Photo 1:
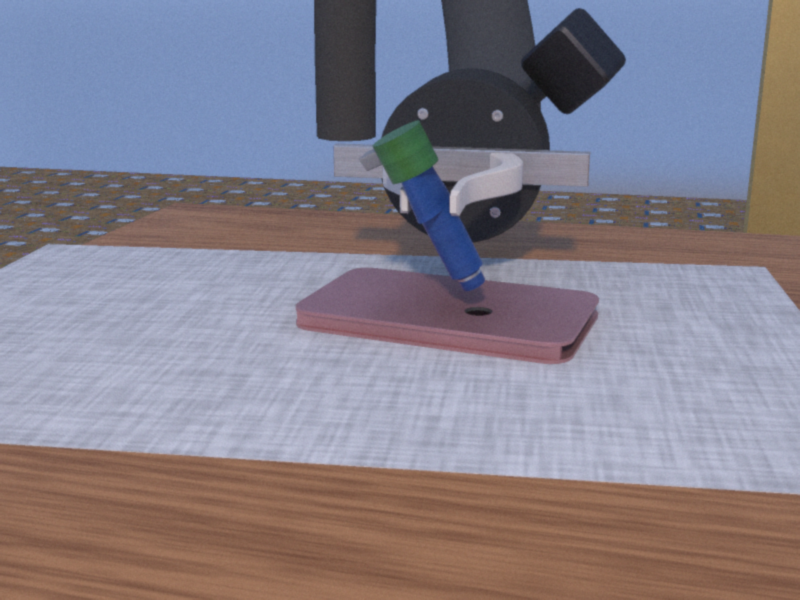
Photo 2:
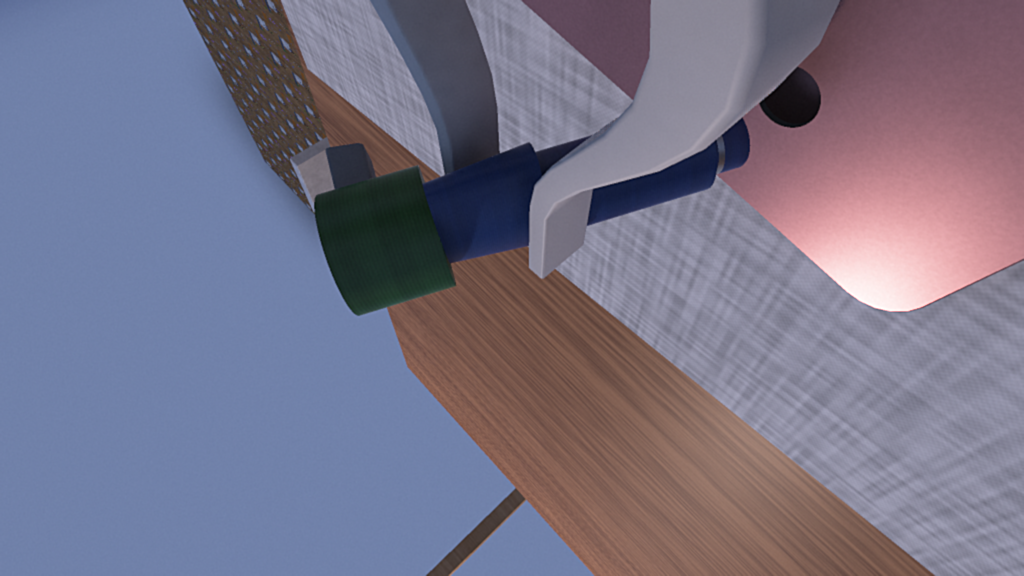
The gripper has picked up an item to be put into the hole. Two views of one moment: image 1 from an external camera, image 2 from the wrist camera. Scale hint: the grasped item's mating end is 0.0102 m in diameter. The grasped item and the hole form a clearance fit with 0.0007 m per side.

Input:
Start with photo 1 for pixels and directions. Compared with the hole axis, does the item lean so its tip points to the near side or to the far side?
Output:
far side

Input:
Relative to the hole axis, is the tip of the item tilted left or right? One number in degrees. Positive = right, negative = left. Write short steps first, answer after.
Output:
Tip at (474, 284)
50 mm back along its center line: (418, 177)
If it were straight, that would be at (476, 162)
The difference has a component of 58.0 px left
At about 2.56 px/mm, that's 58.0 / 2.56 = 22.7 mm
Its tail end leans asin(22.7 / 50) = 27° that way, so its tip points right
Final answer: 27

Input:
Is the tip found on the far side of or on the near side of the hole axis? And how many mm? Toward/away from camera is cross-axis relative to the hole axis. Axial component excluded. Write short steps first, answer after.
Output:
Photo 1: tip at (474, 284), hole at (478, 311)
Photo 2: tip at (734, 137), hole at (787, 97)
Let g be the gap along the axis, d the offset away from photo 1's camera, and s the offset to the right in photo 1
s ≈ -1.8 mm
In photo 1 it looks 10.7 mm out along the axis: 0.95 g + 0.33 d = 10.7
In photo 2 it looks 9.9 mm out along the axis: 0.63 g - 0.69 d - 0.36 s = 9.9
Solving: g = 12.1 mm, d = -2.4 mm
Final answer: near side, 2.4 mm

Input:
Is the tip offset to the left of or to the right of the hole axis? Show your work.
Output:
Tip at (474, 284), hole at (478, 311)
Gap along the axis ≈ 12.1 mm
Pushed straight in, it lands at (473, 313)
Its miss has a component of 4.4 px left
Scale that way ≈ 2.44 px/mm
Offset = 4.4 / 2.44 = 1.8 mm
Final answer: left

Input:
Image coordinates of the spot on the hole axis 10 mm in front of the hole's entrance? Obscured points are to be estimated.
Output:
(478, 288)

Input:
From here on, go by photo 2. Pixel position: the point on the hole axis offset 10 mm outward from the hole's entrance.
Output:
(754, 124)

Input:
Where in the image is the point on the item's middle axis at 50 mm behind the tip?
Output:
(453, 221)

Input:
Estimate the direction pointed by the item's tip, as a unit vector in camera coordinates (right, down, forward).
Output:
[0.95, -0.30, 0.06]

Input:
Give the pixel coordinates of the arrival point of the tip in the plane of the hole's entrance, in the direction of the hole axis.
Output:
(774, 104)

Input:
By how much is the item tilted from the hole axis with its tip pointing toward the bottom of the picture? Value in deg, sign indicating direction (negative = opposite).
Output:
22

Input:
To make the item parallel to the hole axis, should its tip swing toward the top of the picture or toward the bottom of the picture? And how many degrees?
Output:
up, 22 degrees
